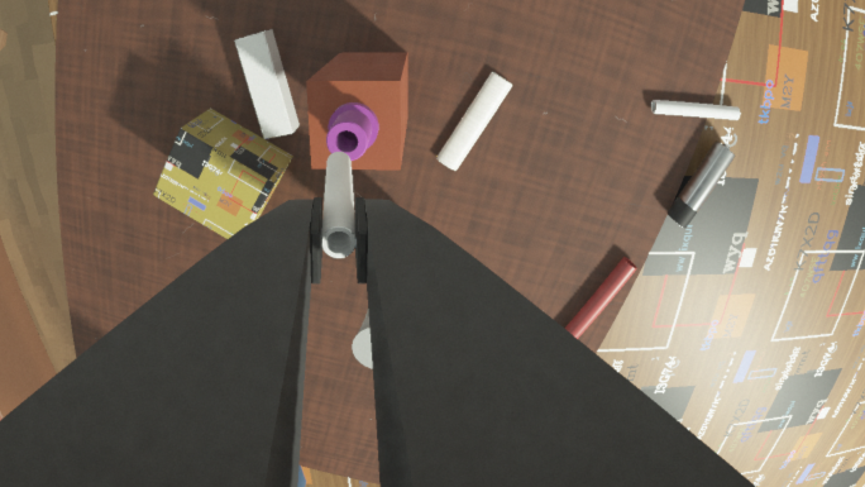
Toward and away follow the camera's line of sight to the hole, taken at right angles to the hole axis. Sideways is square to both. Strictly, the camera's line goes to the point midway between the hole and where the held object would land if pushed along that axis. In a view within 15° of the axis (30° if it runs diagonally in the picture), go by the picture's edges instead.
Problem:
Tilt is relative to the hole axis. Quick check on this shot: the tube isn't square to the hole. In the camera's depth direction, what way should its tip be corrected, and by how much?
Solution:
Toward the camera, 6°
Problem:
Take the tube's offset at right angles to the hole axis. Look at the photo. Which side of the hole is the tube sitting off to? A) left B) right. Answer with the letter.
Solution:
B
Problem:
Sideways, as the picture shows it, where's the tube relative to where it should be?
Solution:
Too far right
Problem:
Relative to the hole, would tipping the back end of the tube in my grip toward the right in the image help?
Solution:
No
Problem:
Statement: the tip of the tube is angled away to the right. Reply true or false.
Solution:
false
